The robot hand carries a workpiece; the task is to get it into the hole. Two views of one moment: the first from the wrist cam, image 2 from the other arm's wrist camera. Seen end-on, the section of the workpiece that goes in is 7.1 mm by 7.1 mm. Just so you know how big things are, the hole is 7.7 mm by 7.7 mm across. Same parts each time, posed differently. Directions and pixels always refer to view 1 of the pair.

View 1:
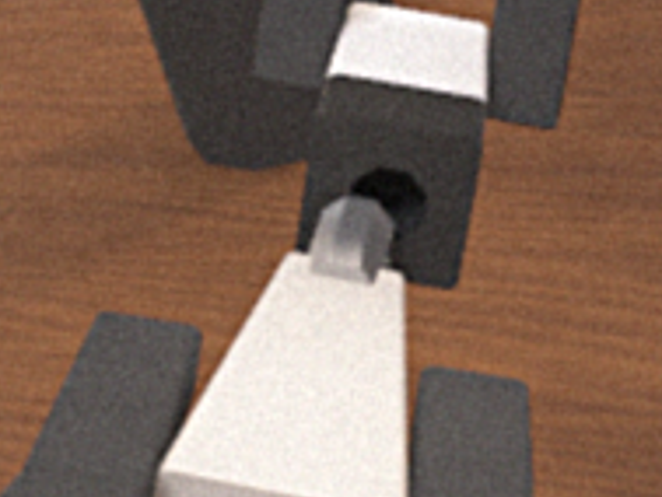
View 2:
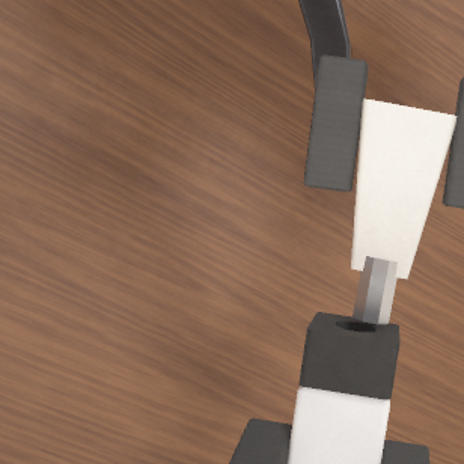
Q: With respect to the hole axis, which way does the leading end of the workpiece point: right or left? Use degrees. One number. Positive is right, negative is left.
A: 2
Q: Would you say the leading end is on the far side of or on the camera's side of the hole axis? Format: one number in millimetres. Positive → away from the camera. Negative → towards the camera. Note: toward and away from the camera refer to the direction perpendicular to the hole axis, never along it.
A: 3
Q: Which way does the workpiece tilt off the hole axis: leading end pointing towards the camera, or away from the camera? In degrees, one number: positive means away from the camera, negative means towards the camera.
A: -1
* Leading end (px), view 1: (356, 228)
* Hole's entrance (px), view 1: (387, 203)

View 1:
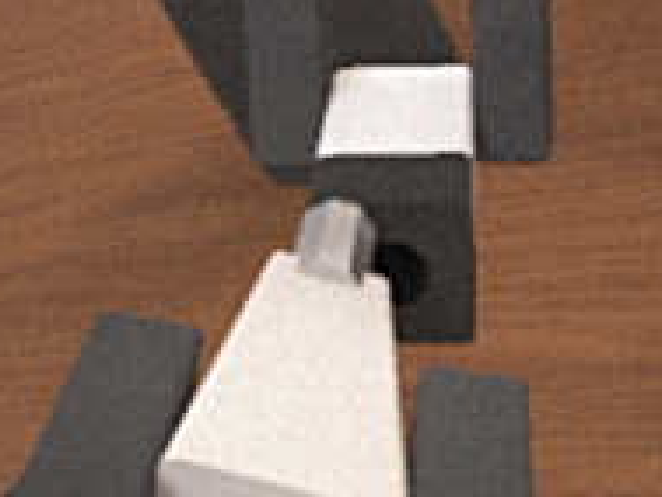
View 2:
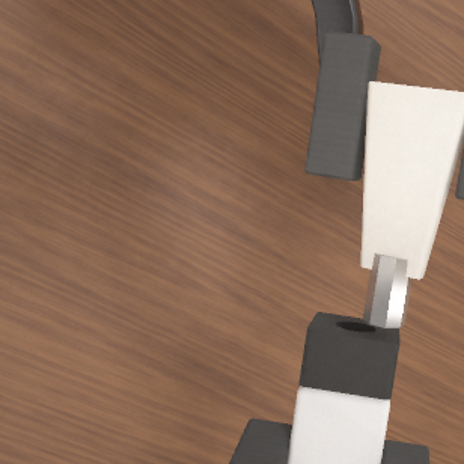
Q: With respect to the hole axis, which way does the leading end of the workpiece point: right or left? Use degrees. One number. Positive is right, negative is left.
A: 1
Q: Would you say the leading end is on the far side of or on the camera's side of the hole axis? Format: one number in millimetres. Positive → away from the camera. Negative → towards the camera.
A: -6
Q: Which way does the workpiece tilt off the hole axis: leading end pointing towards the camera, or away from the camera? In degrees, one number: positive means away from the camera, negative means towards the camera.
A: 3
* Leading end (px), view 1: (337, 232)
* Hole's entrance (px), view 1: (391, 274)
